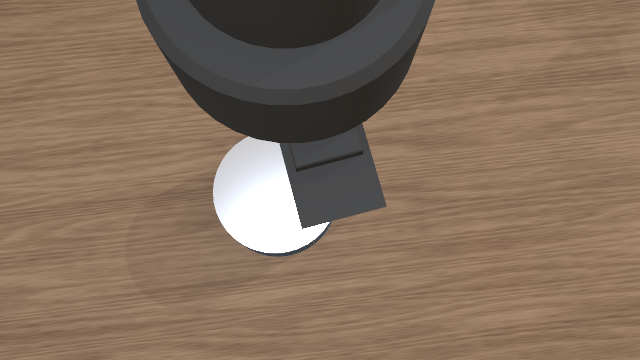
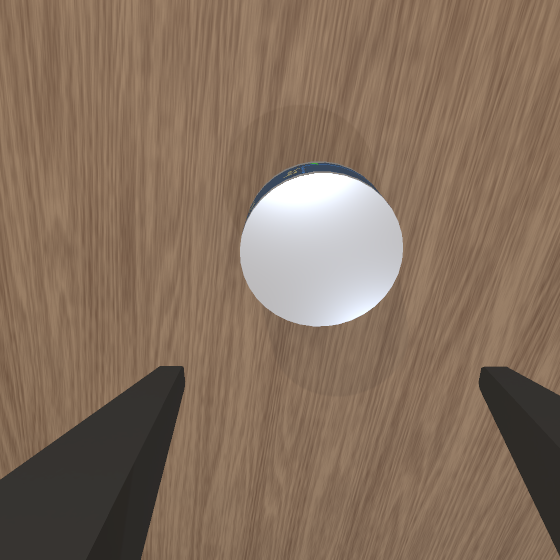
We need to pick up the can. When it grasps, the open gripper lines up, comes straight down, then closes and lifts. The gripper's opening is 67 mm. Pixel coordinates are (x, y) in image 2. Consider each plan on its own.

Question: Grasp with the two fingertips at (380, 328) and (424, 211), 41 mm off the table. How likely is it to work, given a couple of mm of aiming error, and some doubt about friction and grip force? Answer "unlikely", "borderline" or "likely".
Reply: unlikely

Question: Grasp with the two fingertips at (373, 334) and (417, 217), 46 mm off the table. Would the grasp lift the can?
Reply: No

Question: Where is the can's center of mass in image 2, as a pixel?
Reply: (319, 244)
